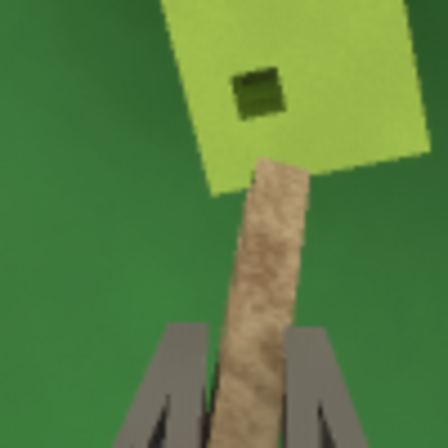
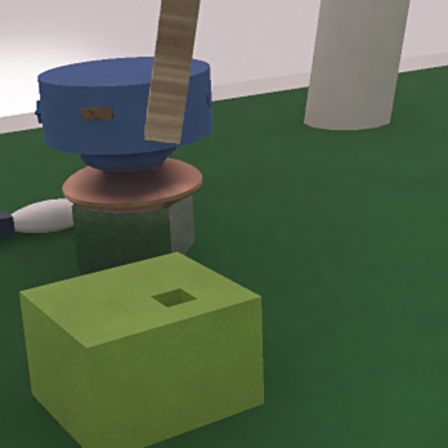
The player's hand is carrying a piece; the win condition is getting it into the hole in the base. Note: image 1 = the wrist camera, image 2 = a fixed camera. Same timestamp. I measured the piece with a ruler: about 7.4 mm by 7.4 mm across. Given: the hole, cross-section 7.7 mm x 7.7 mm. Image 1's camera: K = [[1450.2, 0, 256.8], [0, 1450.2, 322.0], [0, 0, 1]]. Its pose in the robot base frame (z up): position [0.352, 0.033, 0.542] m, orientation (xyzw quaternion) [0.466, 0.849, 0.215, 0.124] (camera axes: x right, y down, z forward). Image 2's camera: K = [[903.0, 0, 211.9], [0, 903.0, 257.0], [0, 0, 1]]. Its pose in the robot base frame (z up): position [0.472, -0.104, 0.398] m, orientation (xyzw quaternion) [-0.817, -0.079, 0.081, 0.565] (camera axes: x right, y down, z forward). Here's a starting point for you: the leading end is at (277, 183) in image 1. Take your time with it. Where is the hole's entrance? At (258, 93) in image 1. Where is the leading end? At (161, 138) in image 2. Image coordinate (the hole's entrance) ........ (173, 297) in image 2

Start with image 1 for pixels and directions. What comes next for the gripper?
Tilt the piece's rear end 5 degrees to the right and 10 degrees toward the viewer, pivoting on its leading end. Twist it 28 degrees anticlockwise, as seen from its rear end. Shift the piece 3.1 mm to the left. Then push it straight in.

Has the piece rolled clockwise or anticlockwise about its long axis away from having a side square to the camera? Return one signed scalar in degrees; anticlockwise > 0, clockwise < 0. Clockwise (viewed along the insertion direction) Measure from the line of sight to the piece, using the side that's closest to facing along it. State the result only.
-8

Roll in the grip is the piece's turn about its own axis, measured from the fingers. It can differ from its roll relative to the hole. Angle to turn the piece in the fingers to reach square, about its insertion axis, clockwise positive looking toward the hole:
-13°

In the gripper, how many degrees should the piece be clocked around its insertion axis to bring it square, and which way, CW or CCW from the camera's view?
13° CCW
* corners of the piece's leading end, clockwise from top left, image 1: (259, 155), (310, 169), (296, 211), (245, 198)
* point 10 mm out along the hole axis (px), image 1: (257, 116)
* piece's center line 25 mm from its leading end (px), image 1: (261, 293)
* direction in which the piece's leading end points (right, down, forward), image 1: [0.09, -0.63, 0.77]
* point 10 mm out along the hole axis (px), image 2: (171, 255)
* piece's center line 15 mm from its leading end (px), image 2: (171, 67)
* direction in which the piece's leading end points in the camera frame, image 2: [-0.15, 0.92, 0.36]
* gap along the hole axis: 35.5 mm
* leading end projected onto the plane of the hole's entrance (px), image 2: (171, 292)
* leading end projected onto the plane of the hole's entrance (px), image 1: (277, 96)
